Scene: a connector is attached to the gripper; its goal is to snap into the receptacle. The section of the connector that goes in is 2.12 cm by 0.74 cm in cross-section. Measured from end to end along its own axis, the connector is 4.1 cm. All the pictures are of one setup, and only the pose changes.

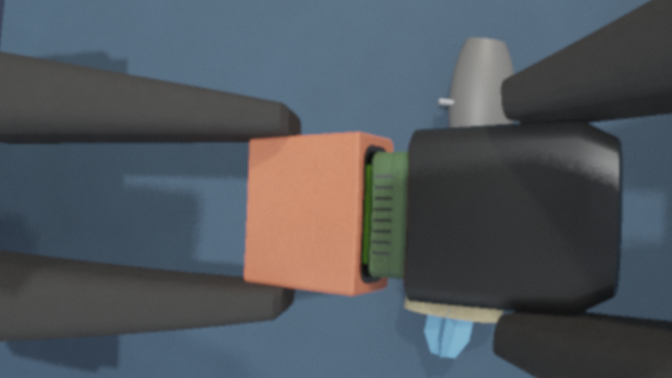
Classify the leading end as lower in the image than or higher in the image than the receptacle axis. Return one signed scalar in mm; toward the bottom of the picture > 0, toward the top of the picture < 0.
0.0
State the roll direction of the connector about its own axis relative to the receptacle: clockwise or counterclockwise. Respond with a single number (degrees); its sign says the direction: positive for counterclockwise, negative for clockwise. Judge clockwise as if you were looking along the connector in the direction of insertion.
0
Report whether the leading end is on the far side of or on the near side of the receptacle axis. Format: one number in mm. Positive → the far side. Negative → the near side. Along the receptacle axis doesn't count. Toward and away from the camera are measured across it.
0.0
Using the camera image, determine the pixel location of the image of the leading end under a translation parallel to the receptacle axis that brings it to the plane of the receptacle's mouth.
(375, 214)

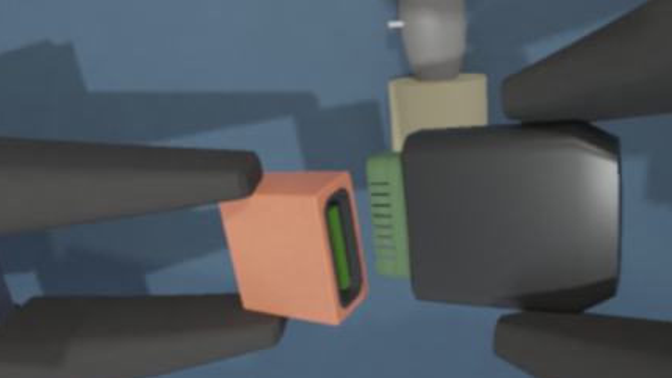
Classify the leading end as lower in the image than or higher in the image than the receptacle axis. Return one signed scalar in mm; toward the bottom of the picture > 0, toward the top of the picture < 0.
-6.7
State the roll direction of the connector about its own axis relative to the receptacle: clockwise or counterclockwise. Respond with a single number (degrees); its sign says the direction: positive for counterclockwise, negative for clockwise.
-7
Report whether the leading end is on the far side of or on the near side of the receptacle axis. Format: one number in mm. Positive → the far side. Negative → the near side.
-7.4
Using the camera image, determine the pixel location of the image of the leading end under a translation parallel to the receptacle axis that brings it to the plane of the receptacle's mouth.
(327, 212)

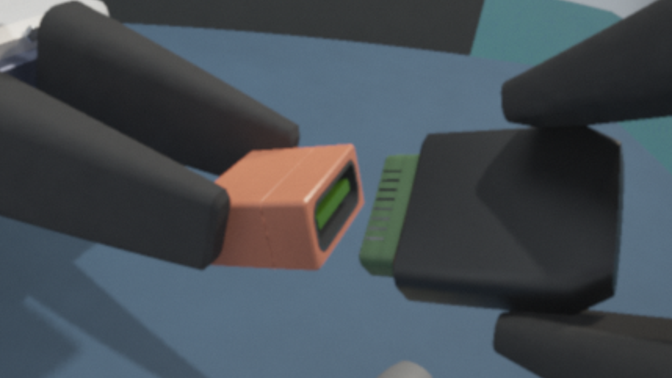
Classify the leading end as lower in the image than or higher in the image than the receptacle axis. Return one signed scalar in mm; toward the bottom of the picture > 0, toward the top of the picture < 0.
2.2
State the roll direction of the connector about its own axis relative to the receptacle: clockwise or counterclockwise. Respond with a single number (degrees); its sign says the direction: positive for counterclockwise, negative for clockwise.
35
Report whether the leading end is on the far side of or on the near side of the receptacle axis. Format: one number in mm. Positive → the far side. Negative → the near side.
-4.3
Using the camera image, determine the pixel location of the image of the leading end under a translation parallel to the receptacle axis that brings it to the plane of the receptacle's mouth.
(329, 215)

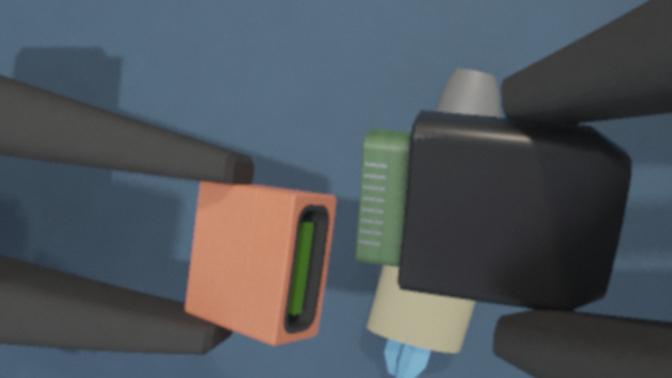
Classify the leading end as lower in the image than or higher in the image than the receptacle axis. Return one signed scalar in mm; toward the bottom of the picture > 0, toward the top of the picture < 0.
-14.2
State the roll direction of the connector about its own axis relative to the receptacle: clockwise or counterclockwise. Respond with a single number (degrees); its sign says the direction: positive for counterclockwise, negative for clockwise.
18
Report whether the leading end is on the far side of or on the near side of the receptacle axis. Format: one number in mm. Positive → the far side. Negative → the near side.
-6.6
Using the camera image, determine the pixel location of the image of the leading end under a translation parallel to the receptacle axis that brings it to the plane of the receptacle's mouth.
(301, 187)

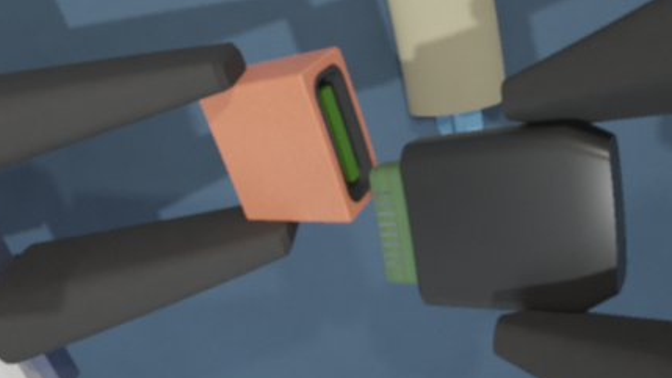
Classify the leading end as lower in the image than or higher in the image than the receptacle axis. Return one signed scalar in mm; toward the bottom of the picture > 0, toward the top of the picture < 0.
15.5
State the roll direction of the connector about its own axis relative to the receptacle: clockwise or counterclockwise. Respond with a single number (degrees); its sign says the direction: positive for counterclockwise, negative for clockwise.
-14
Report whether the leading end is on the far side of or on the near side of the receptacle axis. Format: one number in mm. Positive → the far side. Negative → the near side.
8.1
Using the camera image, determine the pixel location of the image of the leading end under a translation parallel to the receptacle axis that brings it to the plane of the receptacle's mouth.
(372, 222)

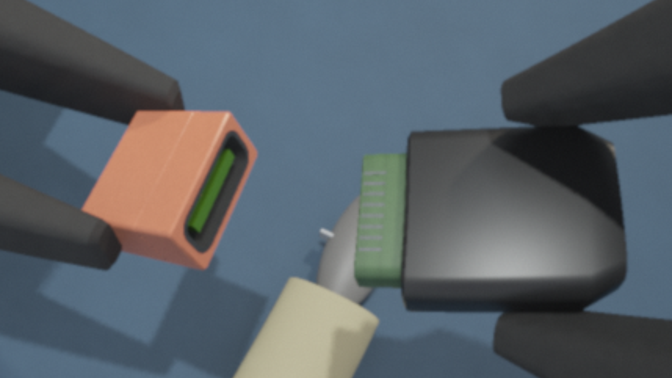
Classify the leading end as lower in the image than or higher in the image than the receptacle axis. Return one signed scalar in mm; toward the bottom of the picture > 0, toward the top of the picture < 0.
2.0
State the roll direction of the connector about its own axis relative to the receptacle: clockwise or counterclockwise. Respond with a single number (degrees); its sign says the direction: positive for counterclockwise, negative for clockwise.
7
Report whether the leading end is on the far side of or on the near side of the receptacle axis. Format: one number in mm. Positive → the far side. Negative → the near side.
0.5
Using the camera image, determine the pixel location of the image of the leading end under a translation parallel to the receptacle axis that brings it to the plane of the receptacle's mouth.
(218, 201)

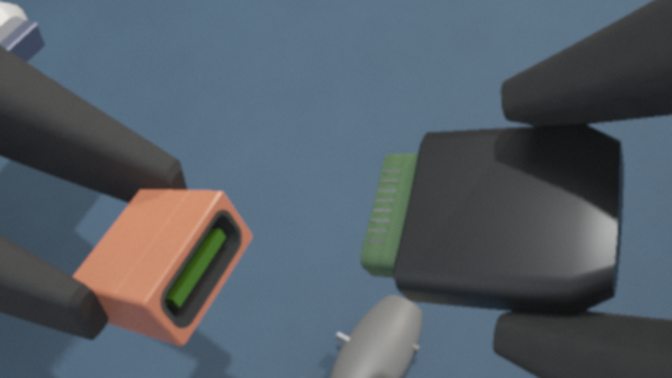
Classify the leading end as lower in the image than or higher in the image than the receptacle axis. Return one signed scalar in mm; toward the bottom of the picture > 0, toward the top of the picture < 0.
-12.0
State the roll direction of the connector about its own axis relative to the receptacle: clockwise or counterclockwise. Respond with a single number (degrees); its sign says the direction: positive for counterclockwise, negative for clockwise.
18
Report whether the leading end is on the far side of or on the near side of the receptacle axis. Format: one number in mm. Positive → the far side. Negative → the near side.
14.1
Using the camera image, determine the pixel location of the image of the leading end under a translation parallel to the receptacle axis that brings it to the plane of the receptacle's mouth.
(258, 210)

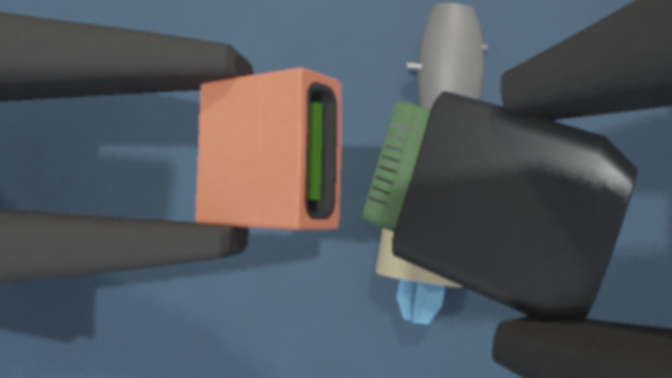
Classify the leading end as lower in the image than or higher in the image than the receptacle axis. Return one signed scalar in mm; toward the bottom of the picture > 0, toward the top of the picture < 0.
2.3
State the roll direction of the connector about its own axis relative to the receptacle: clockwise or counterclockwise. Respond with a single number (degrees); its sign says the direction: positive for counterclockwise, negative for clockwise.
0
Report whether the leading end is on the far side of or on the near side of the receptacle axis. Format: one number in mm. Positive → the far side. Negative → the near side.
5.1
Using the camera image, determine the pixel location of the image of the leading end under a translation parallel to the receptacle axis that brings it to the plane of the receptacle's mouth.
(337, 163)
